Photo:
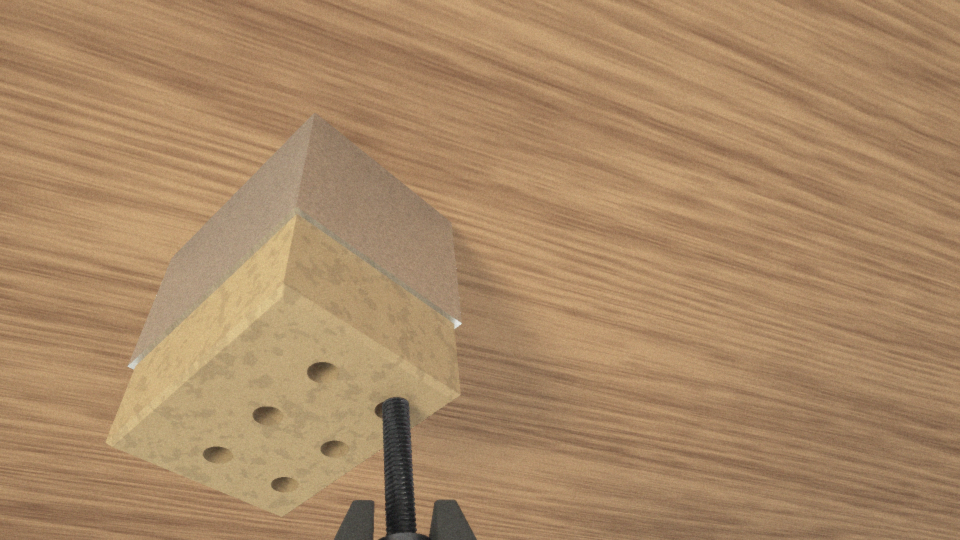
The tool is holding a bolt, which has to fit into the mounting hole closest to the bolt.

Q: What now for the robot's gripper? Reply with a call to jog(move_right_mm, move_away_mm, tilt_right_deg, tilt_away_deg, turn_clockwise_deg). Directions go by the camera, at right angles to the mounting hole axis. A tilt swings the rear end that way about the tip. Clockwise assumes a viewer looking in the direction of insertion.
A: jog(-1.1, 2.4, -2, -7, 0)
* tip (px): (395, 403)
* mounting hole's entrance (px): (389, 410)
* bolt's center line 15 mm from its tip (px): (399, 481)
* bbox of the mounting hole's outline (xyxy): [374, 400, 404, 419]
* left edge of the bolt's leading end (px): (382, 404)
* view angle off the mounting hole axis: 51°
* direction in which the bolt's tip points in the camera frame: [-0.12, -0.72, 0.68]
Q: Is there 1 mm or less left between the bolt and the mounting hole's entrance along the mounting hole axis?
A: yes
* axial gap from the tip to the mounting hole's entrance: 0.4 mm
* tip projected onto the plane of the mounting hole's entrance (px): (395, 401)
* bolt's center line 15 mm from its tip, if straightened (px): (395, 475)
